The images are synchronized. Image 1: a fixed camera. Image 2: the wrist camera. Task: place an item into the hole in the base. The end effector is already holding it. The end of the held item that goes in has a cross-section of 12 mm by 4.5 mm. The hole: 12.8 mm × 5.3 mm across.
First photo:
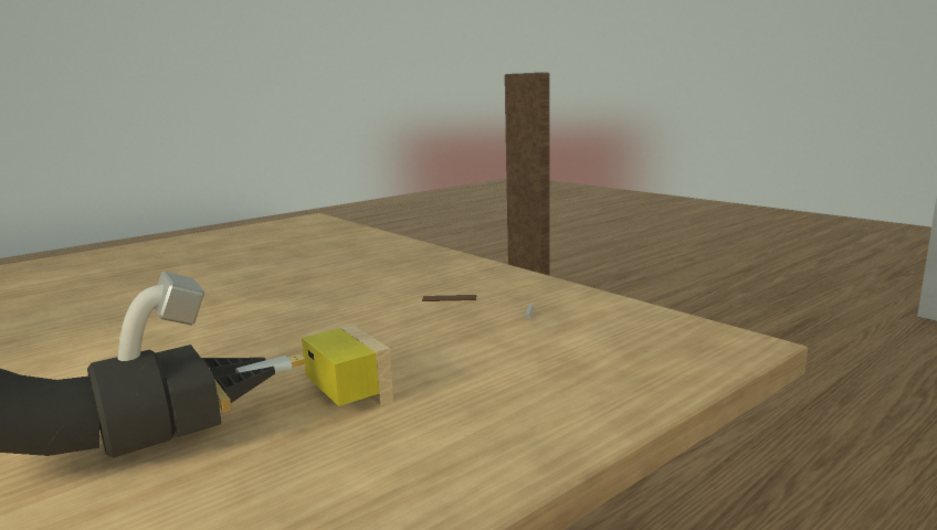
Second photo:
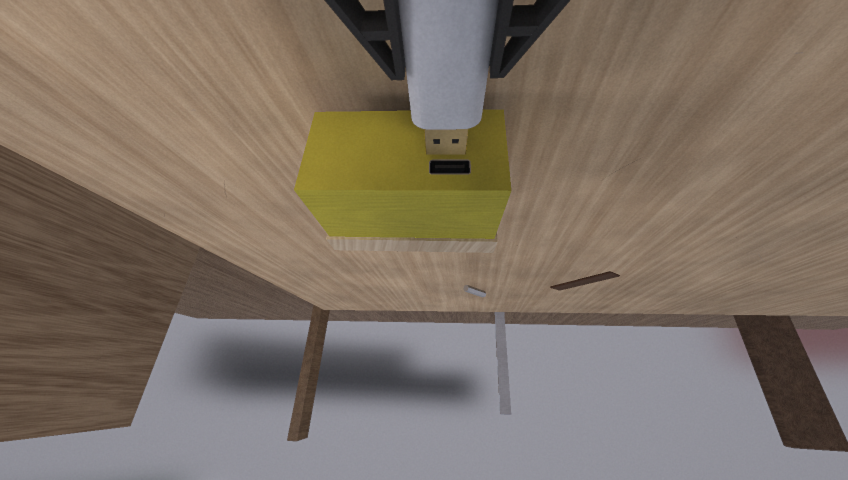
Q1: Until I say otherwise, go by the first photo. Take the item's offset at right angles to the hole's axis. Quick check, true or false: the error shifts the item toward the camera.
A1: True
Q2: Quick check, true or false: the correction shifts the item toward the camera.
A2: False
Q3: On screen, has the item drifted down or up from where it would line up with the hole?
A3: Down
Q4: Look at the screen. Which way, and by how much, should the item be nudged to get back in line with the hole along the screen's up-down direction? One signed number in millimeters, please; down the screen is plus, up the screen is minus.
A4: -1.2 mm
